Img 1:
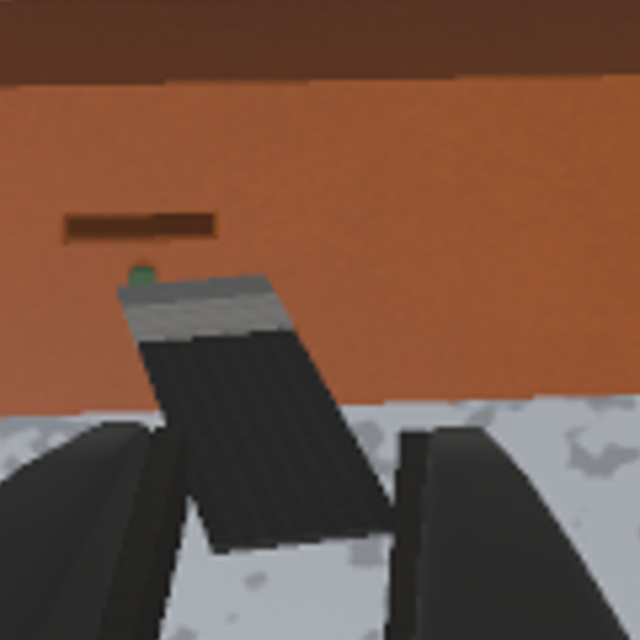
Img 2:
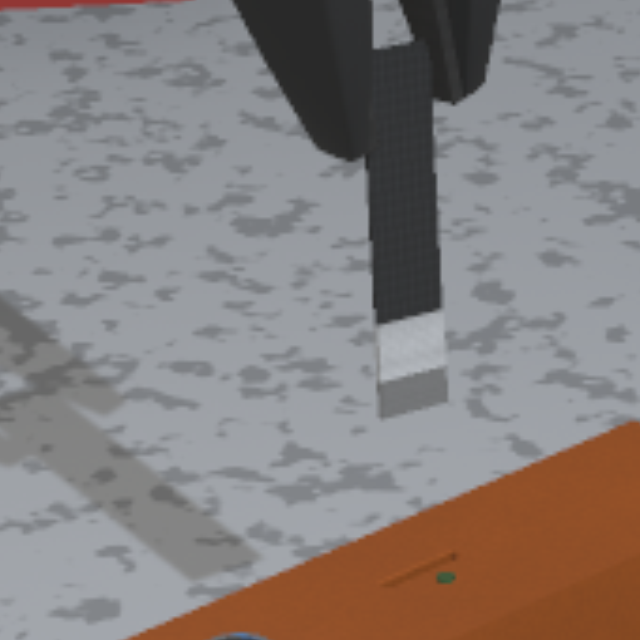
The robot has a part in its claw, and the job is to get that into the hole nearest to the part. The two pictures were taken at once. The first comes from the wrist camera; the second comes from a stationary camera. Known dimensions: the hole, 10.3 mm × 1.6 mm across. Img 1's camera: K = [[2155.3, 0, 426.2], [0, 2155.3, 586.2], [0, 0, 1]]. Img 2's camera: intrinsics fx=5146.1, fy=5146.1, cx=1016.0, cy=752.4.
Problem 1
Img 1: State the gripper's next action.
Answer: Swing the part's tail end 7° left and 7° away from the camera, pivoting on its tip. Move the part 3.3 mm left and 3.3 mm away from the camera. Then push it straight in.
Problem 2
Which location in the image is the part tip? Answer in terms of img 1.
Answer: (192, 285)
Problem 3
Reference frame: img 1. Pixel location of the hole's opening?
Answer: (140, 227)
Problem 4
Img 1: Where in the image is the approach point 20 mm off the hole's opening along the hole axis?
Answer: (143, 361)
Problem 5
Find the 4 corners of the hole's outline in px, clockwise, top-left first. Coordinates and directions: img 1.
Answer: (65, 218), (213, 214), (214, 236), (66, 240)
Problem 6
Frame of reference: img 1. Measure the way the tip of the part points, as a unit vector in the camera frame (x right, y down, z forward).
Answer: [-0.24, -0.43, 0.87]
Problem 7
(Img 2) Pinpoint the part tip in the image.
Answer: (413, 410)
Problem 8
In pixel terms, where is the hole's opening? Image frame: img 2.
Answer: (420, 568)
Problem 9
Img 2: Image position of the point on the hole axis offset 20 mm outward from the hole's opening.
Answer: (410, 395)
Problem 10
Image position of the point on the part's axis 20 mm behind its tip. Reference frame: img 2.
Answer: (403, 223)
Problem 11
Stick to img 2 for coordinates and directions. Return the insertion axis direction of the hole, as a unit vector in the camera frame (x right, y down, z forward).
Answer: [0.00, 0.88, 0.47]
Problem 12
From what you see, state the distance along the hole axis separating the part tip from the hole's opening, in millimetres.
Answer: 16.3 mm
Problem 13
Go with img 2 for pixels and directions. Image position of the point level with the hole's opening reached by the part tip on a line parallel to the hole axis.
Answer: (421, 549)
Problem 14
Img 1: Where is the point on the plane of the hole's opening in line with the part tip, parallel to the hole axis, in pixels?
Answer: (185, 182)
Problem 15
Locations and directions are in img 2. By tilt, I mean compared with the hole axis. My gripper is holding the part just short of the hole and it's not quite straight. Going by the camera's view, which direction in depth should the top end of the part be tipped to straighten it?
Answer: Toward the camera
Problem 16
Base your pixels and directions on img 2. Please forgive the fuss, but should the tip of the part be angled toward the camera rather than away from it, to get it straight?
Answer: No
